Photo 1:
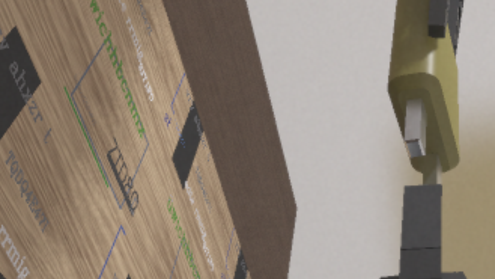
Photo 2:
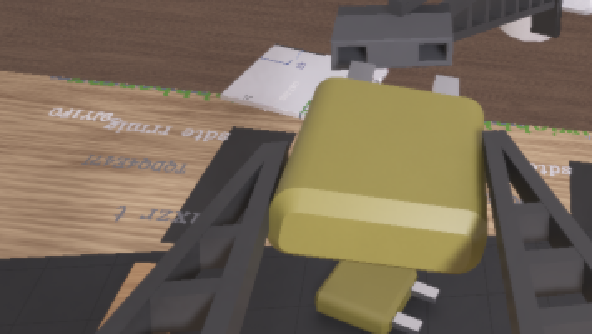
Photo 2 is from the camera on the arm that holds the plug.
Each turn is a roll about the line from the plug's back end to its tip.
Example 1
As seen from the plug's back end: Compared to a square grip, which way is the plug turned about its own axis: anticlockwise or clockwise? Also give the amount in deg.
Clockwise, 11 degrees
